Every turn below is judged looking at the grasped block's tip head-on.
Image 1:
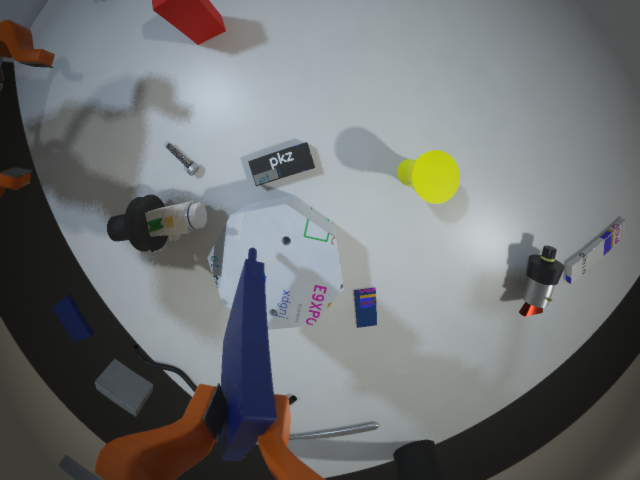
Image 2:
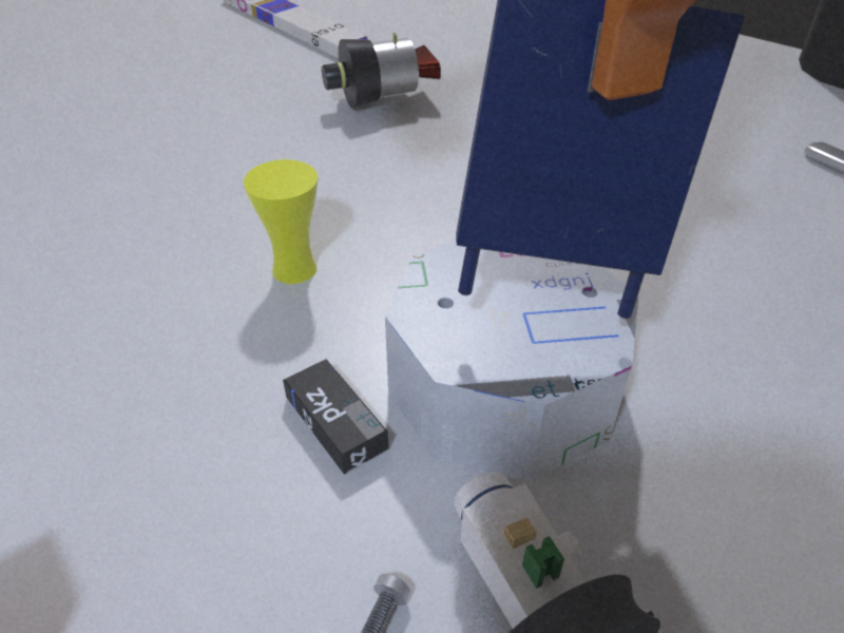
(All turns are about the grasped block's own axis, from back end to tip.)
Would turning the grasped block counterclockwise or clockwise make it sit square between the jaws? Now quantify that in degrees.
Clockwise, 24°
